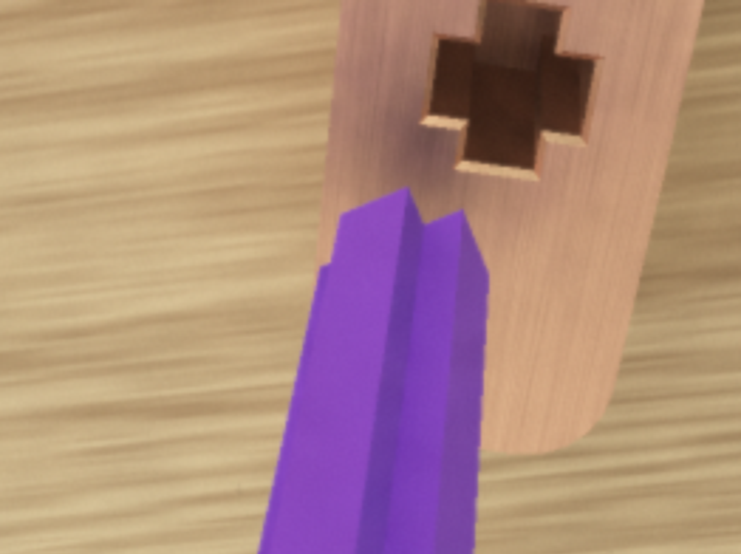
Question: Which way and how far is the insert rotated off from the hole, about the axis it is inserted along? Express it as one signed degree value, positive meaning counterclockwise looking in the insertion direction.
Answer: +30°

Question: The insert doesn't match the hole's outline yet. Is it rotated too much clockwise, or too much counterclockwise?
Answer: It's rotated too much counterclockwise.

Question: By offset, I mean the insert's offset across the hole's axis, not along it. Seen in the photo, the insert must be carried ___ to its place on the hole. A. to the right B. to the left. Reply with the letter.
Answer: A

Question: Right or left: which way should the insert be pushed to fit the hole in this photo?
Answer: It should be pushed to the right.

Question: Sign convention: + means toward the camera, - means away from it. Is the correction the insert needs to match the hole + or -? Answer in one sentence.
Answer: The correction is +.

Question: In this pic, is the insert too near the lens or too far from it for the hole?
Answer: Too far
